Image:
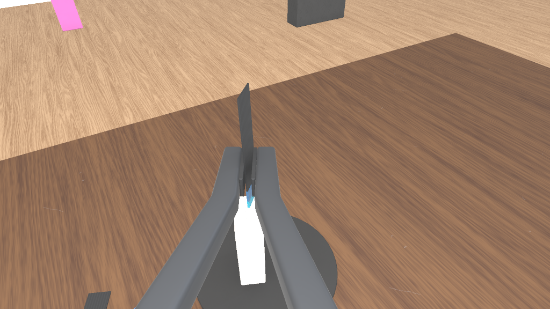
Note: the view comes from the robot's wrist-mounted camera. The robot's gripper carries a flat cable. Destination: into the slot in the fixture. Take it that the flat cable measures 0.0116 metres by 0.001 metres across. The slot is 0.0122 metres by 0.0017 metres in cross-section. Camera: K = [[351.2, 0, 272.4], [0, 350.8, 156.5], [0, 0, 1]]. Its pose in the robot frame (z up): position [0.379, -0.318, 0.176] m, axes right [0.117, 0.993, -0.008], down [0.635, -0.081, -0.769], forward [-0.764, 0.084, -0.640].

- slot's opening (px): (247, 213)
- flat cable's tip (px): (252, 198)
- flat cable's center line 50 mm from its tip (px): (244, 102)
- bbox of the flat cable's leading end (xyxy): [247, 189, 257, 208]
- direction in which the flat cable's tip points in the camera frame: [0.02, 0.77, 0.64]
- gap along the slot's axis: 14.9 mm
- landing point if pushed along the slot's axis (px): (254, 220)
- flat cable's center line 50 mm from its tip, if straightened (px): (246, 101)
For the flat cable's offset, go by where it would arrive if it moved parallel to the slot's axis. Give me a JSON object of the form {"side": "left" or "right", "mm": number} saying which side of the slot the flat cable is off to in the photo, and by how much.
{"side": "right", "mm": 2.8}
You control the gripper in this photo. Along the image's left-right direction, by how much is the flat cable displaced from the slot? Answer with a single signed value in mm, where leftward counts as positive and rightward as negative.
-2.8 mm
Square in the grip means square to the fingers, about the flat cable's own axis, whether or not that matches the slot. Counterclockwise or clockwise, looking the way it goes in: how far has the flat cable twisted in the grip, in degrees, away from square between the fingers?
clockwise, 15 degrees
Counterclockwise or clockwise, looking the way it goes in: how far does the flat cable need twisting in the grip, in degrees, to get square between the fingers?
counterclockwise, 15 degrees
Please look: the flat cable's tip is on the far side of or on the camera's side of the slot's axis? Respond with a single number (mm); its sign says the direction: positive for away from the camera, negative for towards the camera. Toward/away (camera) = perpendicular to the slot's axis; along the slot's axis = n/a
-4.7
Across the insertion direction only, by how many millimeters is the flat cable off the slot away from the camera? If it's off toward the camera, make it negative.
-4.7 mm
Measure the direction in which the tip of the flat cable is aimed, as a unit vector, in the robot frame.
[0.00, 0.02, -1.00]
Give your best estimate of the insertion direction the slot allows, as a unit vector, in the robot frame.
[0.00, 0.00, -1.00]
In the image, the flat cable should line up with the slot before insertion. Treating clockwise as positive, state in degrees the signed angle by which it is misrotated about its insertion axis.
+21°
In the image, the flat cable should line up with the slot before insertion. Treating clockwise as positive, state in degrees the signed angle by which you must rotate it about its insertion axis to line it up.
-21°
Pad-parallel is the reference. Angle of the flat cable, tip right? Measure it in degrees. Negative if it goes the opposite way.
1
